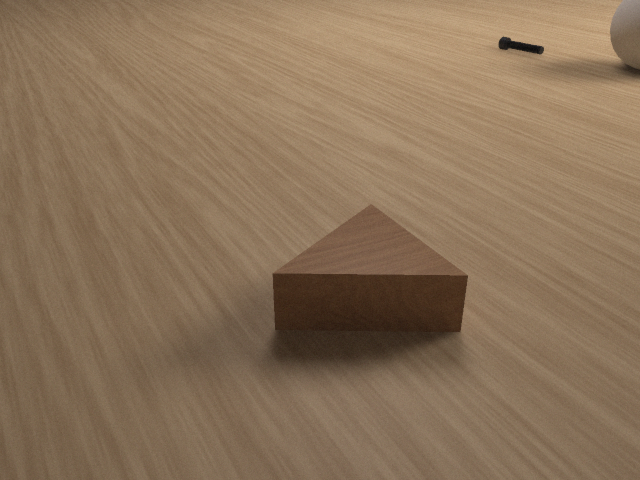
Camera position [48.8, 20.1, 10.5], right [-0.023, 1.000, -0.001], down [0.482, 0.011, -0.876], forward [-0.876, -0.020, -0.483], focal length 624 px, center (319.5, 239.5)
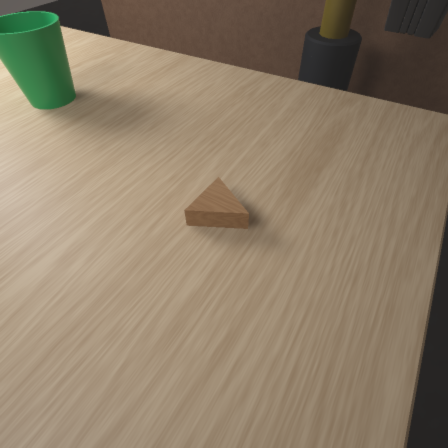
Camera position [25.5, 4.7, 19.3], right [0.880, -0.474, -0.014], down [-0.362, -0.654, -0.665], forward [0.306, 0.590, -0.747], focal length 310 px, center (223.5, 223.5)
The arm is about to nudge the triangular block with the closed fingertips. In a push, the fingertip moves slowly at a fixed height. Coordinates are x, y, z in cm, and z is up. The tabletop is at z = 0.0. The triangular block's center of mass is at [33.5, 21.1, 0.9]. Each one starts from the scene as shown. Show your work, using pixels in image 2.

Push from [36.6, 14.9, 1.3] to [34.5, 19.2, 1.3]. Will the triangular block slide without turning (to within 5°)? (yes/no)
Center of mass: [217, 207]
Path: [294, 242] to [239, 214]
The line of the push goes through the center of mass.
That leaves almost no lever to turn it.
Answer: yes

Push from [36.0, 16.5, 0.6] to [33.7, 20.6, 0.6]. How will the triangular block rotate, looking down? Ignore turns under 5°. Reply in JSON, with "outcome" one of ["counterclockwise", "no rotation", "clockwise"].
Center of mass: [217, 207]
Path: [273, 235] to [223, 212]
The line of the push goes through the center of mass.
That leaves almost no lever to turn it.
Answer: {"outcome": "no rotation"}

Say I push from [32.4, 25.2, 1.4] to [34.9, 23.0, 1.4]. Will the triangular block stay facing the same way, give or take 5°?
Center of mass: [217, 207]
Path: [185, 179] to [221, 185]
Looking along the push, its line passes 2.3 cm left of the center of mass.
Pushing on the left turns it clockwise.
Answer: No.
